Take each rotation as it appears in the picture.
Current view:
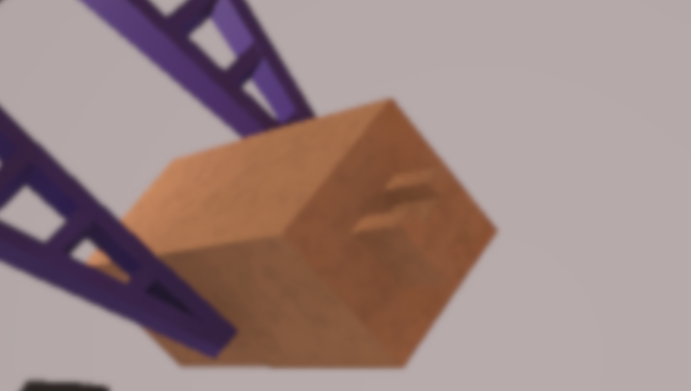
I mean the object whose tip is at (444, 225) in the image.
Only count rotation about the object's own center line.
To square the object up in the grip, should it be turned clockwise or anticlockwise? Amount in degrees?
clockwise, 4°
